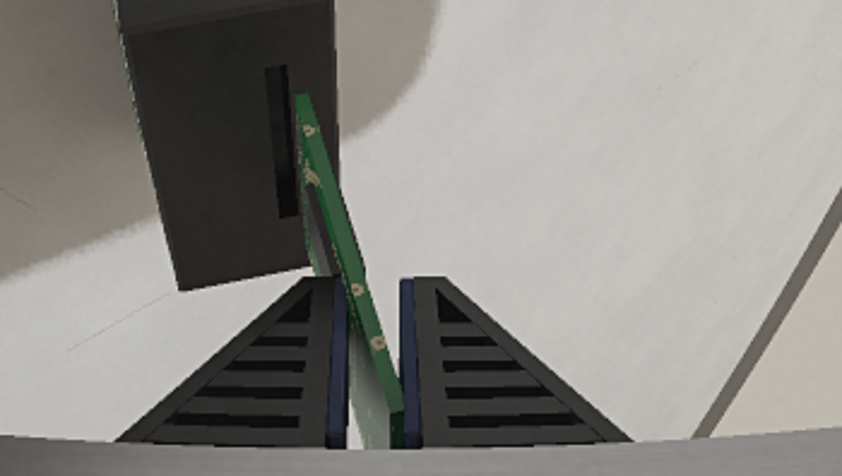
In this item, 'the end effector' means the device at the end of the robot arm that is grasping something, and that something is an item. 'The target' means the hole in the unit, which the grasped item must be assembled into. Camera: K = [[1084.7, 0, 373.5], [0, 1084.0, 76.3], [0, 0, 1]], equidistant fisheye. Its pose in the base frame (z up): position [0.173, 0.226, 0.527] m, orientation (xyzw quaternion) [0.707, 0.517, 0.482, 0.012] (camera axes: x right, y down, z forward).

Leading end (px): (305, 171)
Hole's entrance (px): (282, 147)
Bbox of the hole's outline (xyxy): [264, 63, 299, 219]
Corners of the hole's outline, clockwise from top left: (264, 68), (287, 63), (299, 215), (279, 219)
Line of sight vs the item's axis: 50°
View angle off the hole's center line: 48°
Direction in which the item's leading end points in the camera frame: [-0.25, -0.67, 0.69]
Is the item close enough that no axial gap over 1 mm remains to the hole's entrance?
No
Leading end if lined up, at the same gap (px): (291, 179)
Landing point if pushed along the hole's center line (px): (296, 139)
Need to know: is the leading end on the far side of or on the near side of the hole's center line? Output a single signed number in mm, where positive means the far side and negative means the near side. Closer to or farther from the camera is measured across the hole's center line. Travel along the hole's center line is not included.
-1
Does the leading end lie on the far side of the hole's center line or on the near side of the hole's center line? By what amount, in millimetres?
Near side, 1 mm
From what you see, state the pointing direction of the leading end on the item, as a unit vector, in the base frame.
[0.00, 0.46, -0.89]
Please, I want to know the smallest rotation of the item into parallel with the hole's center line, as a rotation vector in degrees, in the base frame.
[0, 0, 0]
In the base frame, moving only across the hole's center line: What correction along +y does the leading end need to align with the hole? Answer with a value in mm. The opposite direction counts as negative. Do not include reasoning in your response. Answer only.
-2
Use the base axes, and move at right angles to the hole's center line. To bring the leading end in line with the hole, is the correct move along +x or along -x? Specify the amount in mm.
+x, 1 mm
